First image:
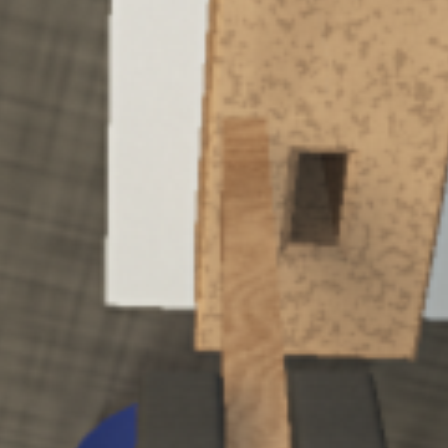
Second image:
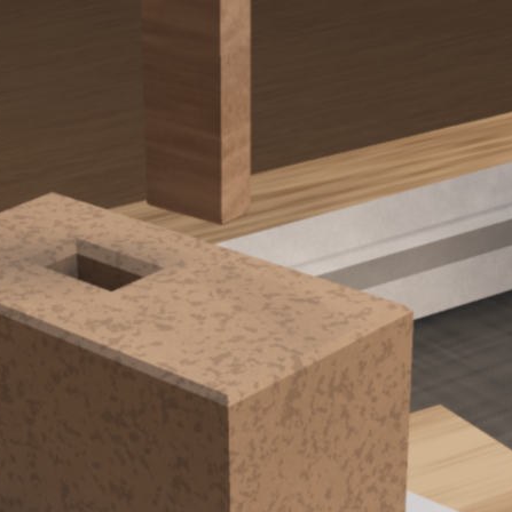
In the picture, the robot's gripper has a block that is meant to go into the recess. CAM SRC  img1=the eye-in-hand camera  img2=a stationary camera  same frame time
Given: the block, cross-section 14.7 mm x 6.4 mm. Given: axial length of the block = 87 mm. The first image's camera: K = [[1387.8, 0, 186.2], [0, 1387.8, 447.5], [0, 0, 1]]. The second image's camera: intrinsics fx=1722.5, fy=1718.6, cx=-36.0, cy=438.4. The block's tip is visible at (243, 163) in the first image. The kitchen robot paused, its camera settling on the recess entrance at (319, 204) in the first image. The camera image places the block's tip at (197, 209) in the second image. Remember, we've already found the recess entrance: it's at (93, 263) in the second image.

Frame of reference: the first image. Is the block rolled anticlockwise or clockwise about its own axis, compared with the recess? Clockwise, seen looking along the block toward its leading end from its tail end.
anticlockwise
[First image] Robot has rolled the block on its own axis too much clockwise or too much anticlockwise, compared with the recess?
anticlockwise
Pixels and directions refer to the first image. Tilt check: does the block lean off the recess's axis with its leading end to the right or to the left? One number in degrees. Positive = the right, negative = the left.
1.0
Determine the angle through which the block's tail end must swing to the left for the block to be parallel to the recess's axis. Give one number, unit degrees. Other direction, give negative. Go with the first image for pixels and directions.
-1.0
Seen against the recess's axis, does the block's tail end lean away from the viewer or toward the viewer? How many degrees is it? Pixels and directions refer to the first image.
0.2 degrees toward
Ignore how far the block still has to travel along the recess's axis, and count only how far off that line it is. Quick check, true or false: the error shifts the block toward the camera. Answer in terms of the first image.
True
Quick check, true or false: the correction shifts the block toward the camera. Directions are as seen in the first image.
False
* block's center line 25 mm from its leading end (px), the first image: (246, 245)
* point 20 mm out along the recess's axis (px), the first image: (329, 268)
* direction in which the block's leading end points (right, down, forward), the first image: [0.02, -0.60, 0.80]
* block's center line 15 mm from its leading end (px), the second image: (196, 113)
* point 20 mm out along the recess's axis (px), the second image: (85, 138)
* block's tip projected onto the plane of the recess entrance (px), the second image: (198, 253)
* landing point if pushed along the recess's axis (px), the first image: (241, 143)
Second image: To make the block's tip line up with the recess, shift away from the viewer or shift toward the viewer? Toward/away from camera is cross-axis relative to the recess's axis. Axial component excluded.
toward
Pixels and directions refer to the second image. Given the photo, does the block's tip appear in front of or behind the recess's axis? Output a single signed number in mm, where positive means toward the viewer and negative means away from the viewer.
-2
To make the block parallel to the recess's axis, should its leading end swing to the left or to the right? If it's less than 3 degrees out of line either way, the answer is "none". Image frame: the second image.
none
